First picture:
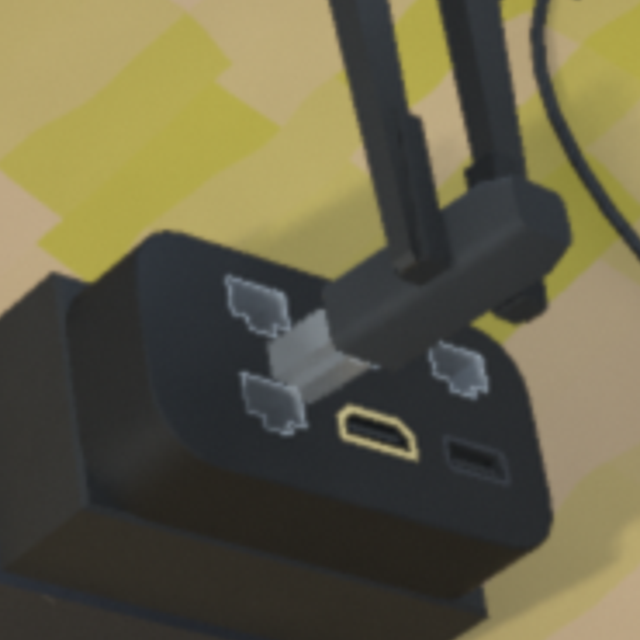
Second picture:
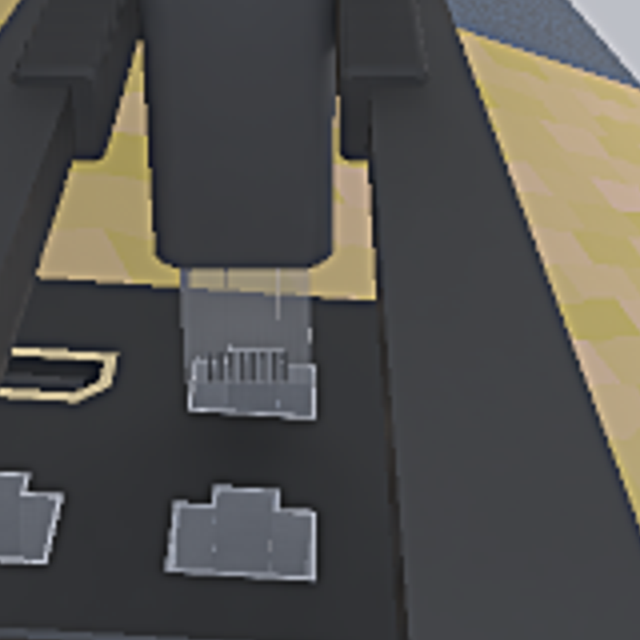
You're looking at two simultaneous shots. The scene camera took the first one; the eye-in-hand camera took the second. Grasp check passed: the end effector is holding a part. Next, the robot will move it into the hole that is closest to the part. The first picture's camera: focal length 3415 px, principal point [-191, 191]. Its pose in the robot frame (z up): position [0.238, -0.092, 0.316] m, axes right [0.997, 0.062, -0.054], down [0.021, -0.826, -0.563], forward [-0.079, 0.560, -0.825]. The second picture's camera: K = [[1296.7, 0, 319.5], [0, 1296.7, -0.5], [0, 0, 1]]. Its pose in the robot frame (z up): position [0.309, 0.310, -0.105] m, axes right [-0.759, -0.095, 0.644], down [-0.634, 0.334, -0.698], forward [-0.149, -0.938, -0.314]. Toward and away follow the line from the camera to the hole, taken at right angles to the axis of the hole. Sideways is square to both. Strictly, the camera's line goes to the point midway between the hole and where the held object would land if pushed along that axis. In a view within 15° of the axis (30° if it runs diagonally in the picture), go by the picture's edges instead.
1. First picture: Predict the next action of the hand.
Tilt the part's tail end 3° up in the image and 4° towards the camera, pivoting on its tip. Move the part 1.7 mm down in the image and 2.2 mm towards the camera. Then slide it straight in.
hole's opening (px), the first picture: [273, 400]
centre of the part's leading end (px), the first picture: [294, 371]
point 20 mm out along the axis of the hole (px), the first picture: [350, 343]
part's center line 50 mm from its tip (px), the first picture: [515, 227]
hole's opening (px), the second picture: [253, 388]
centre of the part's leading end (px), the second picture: [250, 362]
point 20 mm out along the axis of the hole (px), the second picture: [267, 219]
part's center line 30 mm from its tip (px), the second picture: [242, 84]
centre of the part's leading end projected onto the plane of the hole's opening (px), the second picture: [246, 407]
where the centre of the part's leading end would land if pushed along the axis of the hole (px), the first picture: [273, 387]
